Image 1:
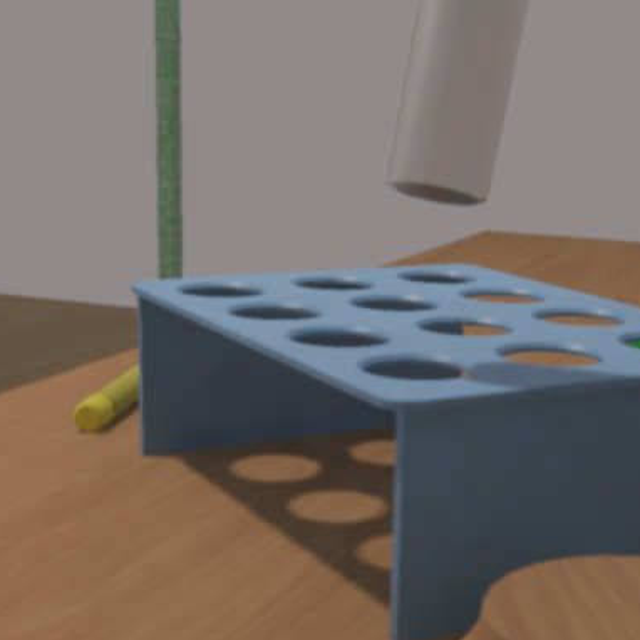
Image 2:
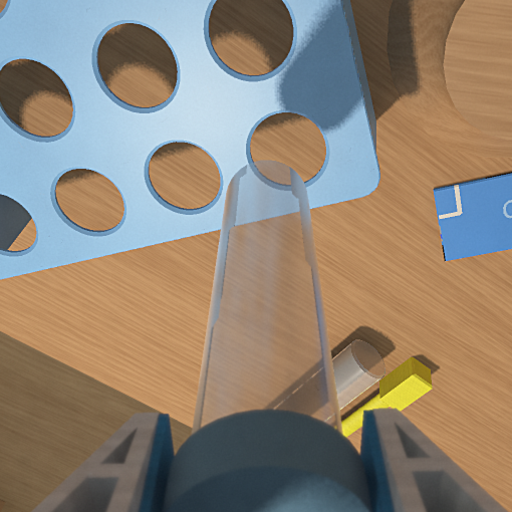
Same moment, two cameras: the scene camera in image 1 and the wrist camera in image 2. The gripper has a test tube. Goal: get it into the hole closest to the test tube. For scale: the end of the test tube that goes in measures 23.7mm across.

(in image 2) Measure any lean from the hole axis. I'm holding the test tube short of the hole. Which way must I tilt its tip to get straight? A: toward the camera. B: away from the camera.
A

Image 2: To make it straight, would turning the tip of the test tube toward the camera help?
Yes

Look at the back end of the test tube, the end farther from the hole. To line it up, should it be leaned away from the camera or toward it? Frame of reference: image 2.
Away

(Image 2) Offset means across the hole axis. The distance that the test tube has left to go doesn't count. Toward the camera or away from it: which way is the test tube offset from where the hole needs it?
Toward

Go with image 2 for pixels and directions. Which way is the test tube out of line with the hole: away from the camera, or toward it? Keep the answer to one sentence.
It is out of line toward the camera.

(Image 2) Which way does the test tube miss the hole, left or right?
left

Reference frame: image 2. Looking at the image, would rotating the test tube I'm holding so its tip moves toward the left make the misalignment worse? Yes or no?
Yes

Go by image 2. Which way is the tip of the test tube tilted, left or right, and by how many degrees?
Left, 5.2 degrees
